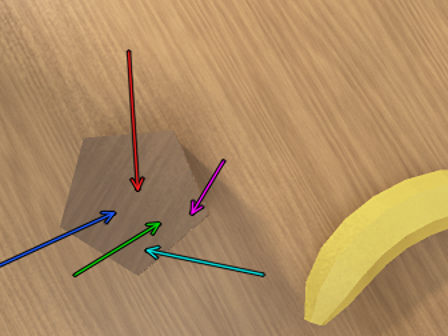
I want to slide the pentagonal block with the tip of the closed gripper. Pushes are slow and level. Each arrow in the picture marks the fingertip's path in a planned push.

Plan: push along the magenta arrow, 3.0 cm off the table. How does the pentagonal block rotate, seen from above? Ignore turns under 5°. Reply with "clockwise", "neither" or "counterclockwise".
clockwise
